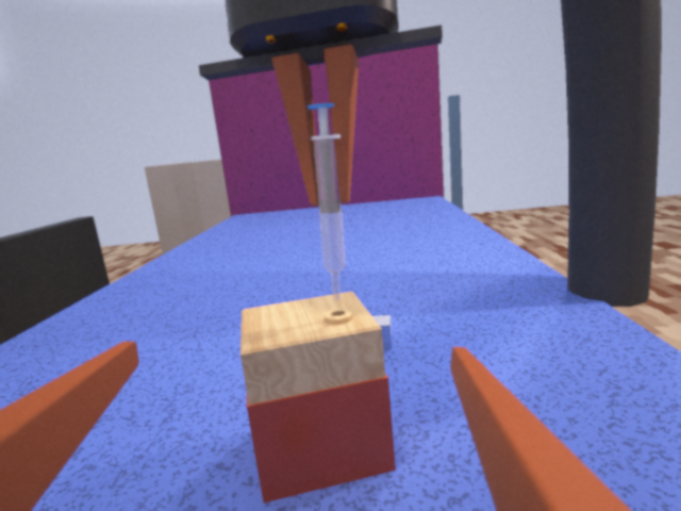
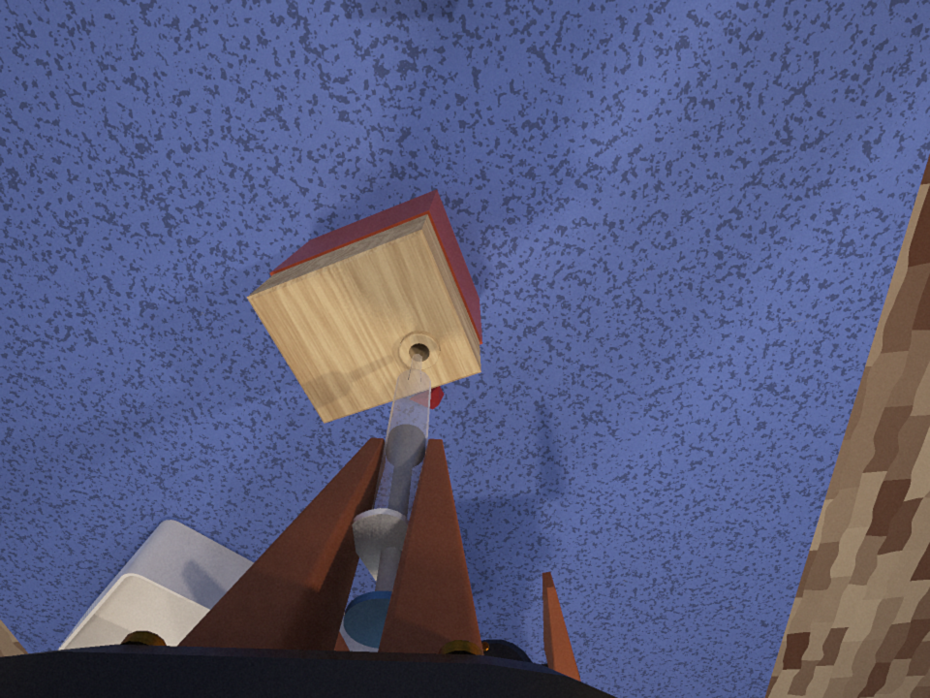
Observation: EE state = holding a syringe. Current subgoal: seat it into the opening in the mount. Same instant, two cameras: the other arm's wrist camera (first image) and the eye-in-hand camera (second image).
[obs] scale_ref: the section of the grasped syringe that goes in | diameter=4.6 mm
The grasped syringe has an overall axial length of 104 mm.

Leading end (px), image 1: [337, 299]
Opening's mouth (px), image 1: [337, 313]
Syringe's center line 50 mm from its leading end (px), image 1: [330, 211]
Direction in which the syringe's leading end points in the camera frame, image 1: [0.07, 0.97, 0.25]
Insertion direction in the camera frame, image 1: [0.10, 0.96, 0.25]
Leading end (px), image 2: [417, 358]
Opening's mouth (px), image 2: [419, 352]
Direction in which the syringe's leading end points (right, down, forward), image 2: [-0.02, -0.44, 0.90]
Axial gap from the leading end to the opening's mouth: 7.8 mm
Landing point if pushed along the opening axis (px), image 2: [419, 348]
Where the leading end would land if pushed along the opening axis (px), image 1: [338, 312]
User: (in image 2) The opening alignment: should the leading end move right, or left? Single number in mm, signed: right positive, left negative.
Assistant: 0.4
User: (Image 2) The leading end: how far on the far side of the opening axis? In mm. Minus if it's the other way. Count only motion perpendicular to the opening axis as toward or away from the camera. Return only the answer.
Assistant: -1.6
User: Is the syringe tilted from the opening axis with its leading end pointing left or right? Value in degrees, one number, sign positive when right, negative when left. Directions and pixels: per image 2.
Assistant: -2
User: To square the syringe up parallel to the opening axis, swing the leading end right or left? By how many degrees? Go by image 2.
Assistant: Right, 2°
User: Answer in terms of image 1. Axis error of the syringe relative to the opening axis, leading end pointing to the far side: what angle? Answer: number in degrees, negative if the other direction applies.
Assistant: 0
